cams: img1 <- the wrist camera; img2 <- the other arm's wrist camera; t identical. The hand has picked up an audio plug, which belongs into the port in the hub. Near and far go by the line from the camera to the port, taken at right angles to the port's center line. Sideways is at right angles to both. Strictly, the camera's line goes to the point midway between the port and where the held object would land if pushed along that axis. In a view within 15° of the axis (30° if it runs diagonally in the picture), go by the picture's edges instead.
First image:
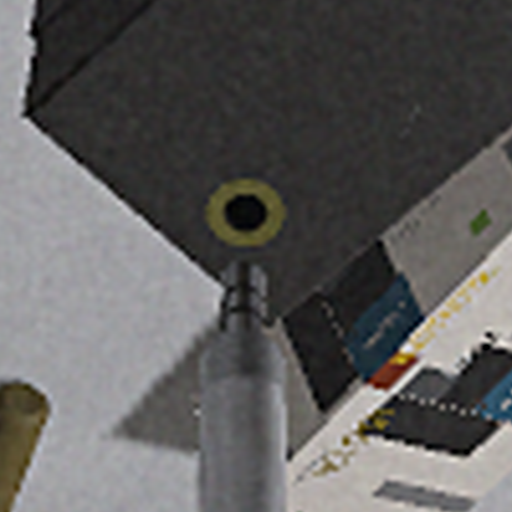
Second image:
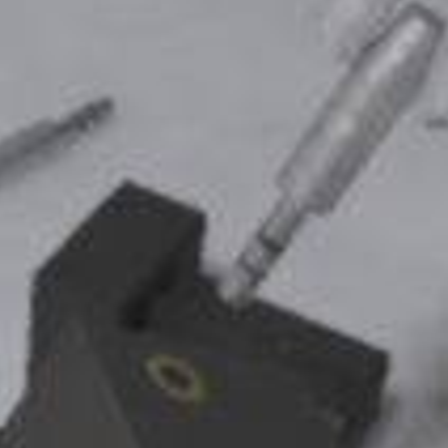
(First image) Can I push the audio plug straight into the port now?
Yes. It's lined up and straight, so push it straight in.
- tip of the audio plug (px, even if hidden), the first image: (242, 276)
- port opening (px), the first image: (245, 213)
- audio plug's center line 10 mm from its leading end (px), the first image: (242, 338)
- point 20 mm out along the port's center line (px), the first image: (244, 332)
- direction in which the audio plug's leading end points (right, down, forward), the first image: [-0.01, -0.48, 0.88]
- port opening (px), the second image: (175, 377)
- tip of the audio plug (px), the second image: (230, 298)
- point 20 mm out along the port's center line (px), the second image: (275, 232)
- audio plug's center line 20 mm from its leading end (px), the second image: (336, 146)
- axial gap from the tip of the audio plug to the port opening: 11.1 mm
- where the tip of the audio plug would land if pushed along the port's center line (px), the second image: (176, 377)
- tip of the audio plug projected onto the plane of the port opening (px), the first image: (243, 213)
